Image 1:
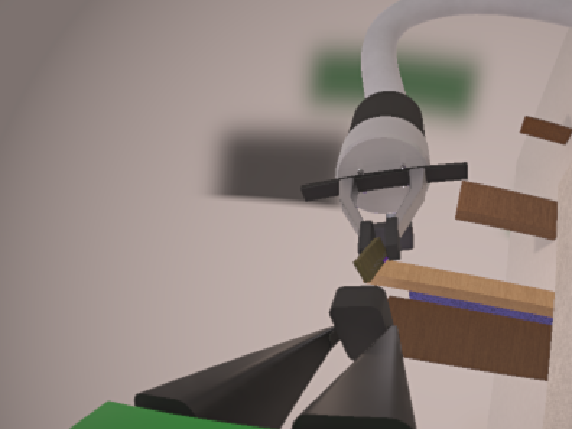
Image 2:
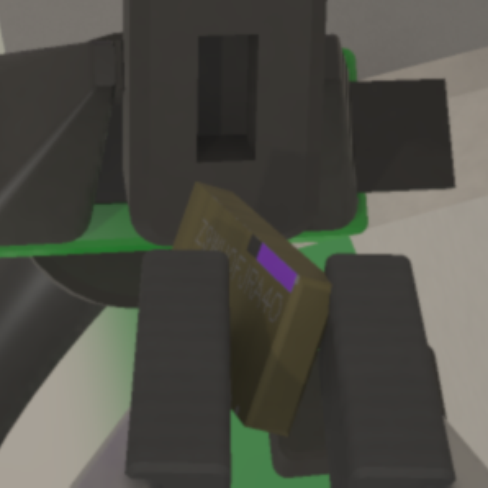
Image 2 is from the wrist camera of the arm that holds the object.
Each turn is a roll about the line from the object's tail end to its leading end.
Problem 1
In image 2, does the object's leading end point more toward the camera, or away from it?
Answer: Away

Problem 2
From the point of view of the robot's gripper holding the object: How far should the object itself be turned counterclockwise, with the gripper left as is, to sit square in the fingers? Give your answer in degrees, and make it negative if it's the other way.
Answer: 19

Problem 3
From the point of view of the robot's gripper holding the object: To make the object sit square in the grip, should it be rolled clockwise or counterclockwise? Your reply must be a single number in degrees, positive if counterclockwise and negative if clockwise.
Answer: 19

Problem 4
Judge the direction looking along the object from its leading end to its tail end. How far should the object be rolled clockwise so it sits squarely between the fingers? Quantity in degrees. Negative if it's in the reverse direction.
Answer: 19
